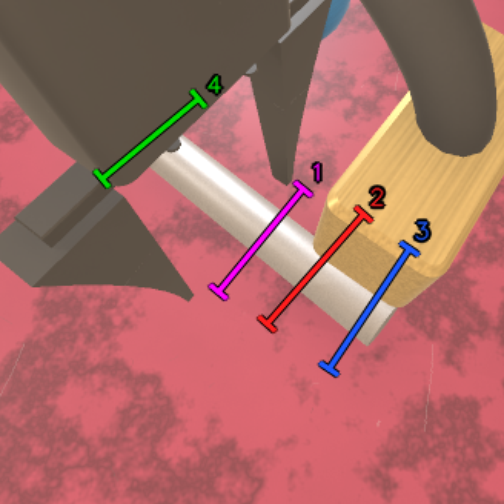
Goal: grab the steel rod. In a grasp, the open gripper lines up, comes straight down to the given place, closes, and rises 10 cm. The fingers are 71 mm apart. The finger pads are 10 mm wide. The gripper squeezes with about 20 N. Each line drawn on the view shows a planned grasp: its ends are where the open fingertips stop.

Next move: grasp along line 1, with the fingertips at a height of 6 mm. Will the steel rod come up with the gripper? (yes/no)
yes
